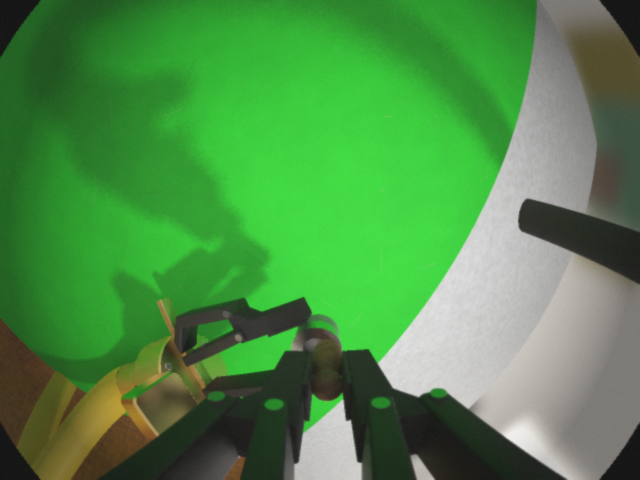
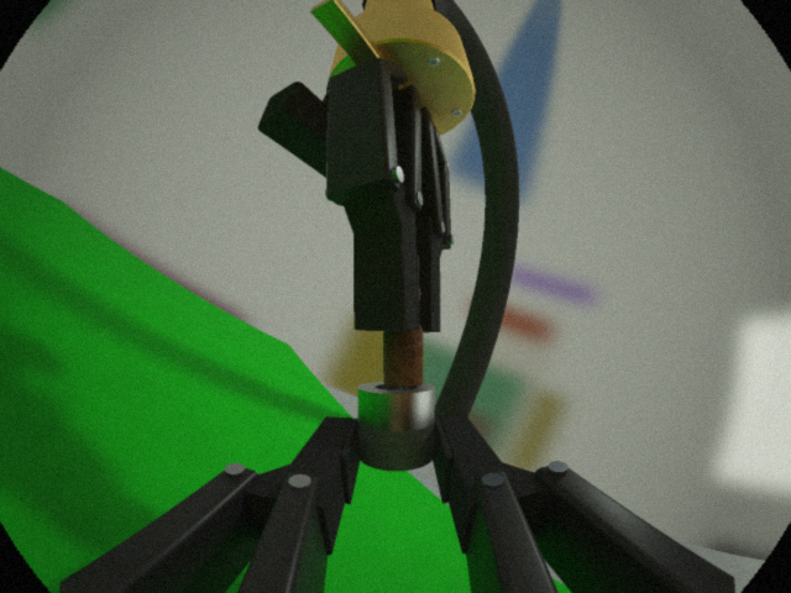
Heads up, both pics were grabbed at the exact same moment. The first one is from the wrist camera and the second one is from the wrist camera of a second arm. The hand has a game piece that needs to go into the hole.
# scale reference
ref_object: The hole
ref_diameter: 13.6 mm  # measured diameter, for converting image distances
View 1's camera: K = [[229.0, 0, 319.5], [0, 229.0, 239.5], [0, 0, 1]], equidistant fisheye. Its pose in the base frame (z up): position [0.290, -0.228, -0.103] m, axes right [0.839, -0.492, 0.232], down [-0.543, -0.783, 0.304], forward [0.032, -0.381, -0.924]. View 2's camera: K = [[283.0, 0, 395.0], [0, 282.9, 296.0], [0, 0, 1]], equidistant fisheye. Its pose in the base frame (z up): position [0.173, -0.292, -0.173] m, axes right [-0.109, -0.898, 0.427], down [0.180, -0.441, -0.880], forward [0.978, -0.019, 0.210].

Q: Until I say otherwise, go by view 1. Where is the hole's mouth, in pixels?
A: (316, 351)

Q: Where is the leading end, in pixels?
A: (327, 351)

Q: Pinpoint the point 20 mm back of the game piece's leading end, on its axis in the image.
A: (327, 371)

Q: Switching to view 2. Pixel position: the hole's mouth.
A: (396, 386)

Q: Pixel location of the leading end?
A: (403, 384)

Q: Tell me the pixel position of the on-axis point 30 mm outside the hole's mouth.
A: (396, 293)

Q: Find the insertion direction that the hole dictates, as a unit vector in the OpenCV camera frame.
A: [0.00, 0.99, -0.16]

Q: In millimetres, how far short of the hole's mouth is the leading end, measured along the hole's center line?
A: 0.2 mm

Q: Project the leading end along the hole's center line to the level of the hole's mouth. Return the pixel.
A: (403, 384)

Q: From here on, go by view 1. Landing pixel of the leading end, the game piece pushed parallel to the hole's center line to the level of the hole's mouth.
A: (327, 351)

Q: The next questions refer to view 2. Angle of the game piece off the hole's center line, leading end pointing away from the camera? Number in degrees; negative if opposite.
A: 0.5

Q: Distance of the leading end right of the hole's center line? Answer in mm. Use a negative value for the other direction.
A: 2.4

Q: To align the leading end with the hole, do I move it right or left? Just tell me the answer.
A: Left

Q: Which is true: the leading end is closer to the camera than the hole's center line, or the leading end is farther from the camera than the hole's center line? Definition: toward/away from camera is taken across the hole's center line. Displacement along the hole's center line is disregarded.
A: Farther

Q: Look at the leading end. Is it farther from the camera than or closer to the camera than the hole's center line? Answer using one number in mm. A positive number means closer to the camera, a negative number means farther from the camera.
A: -4.7

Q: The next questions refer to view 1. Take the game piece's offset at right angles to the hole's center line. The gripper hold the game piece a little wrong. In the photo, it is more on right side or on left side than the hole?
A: Right side

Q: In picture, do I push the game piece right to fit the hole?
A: No
